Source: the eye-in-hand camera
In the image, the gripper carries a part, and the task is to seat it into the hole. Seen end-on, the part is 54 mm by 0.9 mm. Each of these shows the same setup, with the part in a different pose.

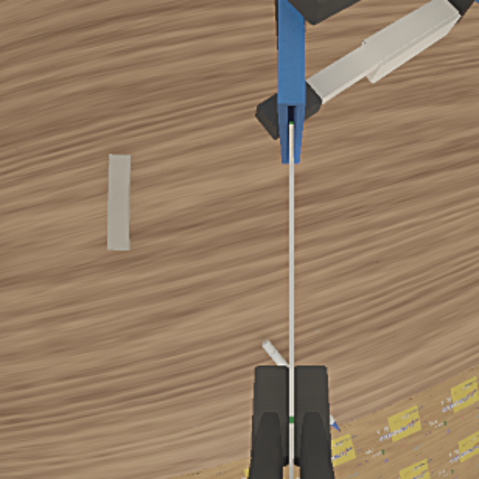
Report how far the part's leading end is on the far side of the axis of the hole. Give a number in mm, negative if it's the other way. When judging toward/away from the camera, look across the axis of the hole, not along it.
0.0
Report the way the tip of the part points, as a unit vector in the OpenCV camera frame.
[0.00, -0.98, 0.20]
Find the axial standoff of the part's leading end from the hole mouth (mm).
3.3 mm

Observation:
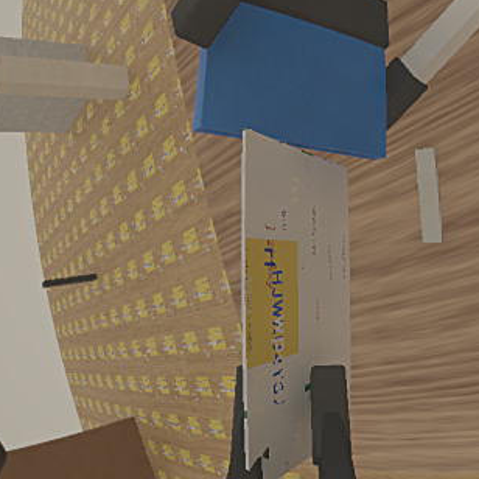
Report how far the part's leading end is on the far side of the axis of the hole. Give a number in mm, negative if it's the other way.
2.8
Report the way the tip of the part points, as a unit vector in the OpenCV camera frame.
[-0.01, -0.98, 0.19]
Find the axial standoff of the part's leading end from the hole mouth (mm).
1.0 mm

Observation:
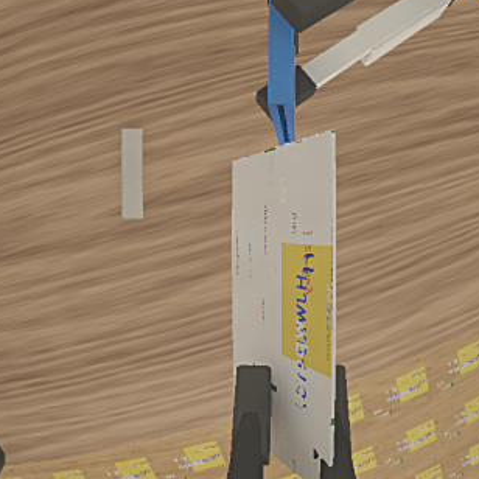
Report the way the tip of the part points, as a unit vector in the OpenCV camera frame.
[0.00, -0.99, 0.11]
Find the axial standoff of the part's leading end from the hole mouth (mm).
9.9 mm

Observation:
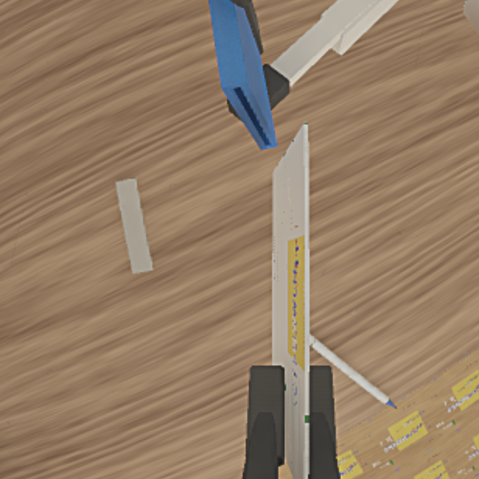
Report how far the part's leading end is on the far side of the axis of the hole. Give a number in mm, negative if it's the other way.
-0.3
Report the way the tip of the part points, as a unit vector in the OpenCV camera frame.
[0.00, -0.98, 0.20]
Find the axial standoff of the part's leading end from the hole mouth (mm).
9.8 mm

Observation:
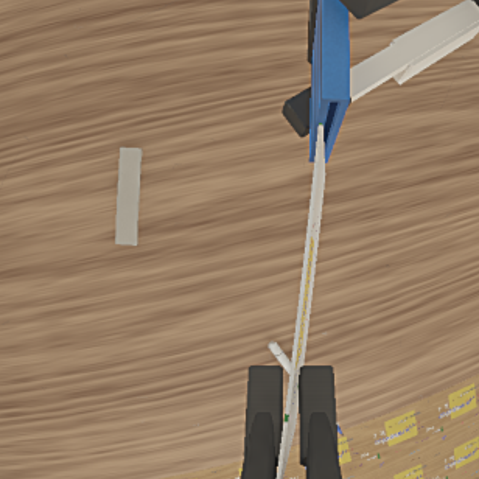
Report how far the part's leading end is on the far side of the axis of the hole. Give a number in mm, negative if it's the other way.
4.8
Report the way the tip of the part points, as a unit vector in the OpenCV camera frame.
[0.12, -0.97, 0.20]
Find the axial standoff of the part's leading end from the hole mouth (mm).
2.9 mm

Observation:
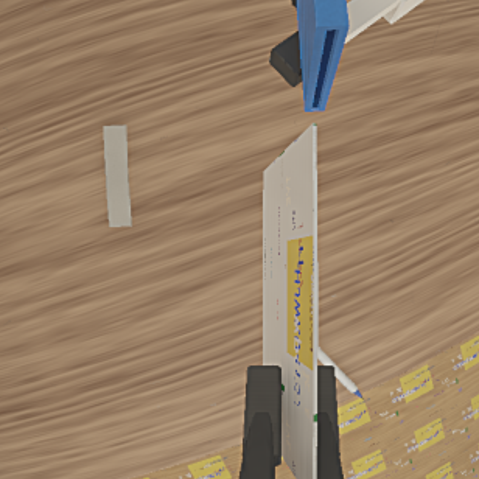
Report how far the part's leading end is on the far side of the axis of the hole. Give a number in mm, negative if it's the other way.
19.9
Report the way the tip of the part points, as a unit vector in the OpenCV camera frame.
[0.00, -0.98, 0.20]
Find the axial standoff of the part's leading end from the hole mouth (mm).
13.4 mm

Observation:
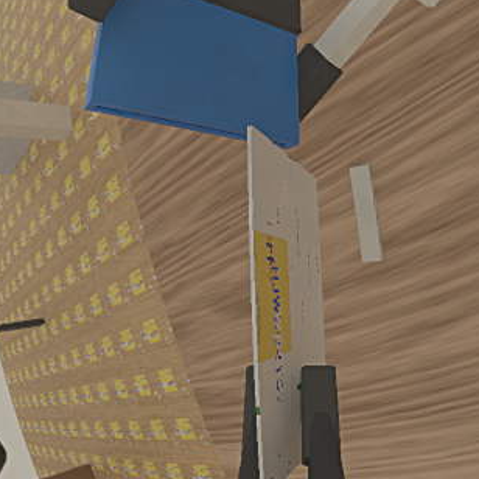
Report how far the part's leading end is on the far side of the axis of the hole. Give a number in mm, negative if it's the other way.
16.3
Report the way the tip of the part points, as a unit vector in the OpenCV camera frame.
[-0.04, -0.96, 0.27]
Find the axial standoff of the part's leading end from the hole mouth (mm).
2.6 mm

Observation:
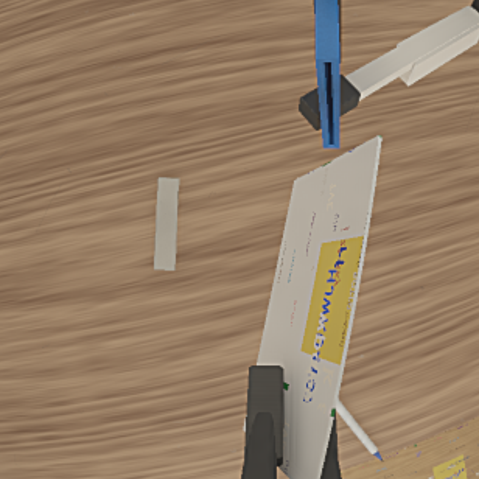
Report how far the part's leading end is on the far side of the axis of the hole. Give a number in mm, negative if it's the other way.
0.0
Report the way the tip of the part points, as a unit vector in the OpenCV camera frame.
[0.19, -0.94, 0.30]
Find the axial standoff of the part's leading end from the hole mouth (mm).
16.0 mm
